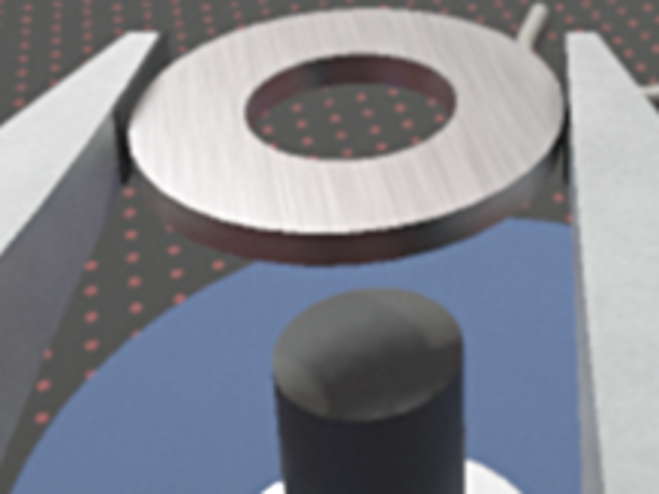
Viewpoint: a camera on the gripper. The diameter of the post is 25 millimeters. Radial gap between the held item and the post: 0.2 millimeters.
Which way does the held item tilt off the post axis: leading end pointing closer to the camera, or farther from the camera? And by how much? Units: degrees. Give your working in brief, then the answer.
If it were straight, the held item would be seen about 59° from end-on
It's seen about 59° from end-on
Its top leans 59 - 59 = 0°
Final answer: 0°

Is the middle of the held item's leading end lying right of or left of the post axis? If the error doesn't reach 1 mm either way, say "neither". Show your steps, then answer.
Leading end at (353, 136), post at (368, 348)
Gap along the axis ≈ 33.0 mm
Pushed straight on, it lands at (364, 358)
Its miss has a component of 5.3 px left
Scale that way ≈ 7.78 px/mm
Offset = 5.3 / 7.78 = 0.7 mm
Final answer: neither

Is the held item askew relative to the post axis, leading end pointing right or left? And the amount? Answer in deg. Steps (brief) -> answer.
Leading end at (353, 136)
10 mm back along its center line: (350, 62)
If it were straight, that would be at (349, 62)
The difference has a component of 1.0 px right
At about 8.54 px/mm, that's 1.0 / 8.54 = 0.1 mm
Its top leans asin(0.1 / 10) = 1° that way, so its leading end points left
Final answer: Left, 1°

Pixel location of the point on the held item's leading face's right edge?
(559, 121)

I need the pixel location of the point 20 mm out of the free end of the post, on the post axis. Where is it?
(362, 218)

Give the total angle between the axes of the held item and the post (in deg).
1°
